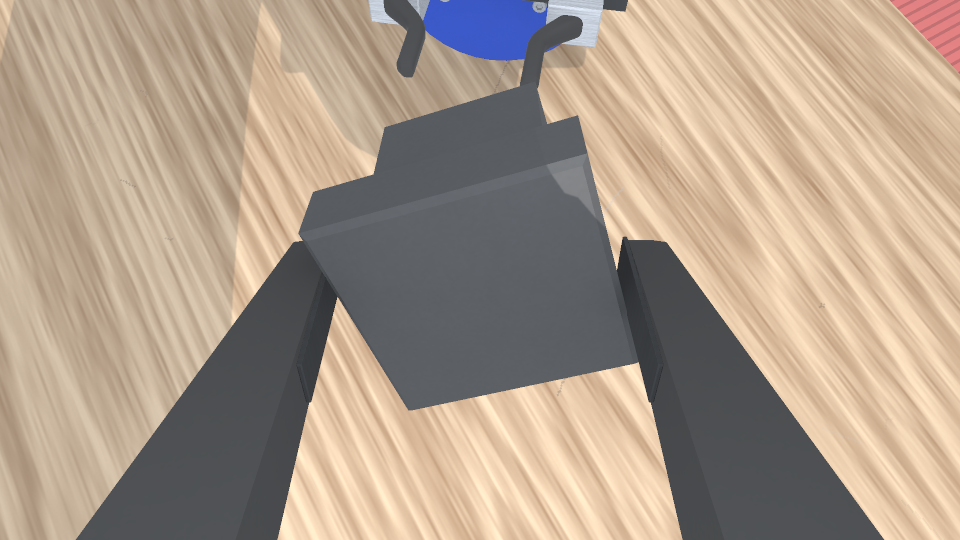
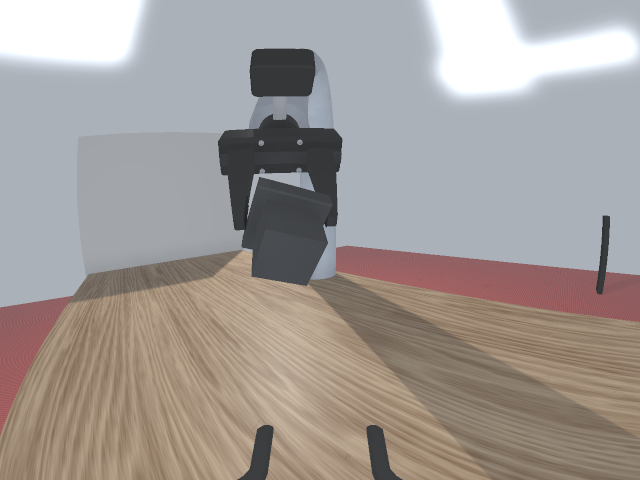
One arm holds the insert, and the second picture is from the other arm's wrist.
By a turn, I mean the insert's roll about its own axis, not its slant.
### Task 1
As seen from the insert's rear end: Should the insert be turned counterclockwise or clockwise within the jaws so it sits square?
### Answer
Clockwise

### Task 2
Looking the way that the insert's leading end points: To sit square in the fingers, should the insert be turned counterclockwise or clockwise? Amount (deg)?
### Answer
18 degrees clockwise
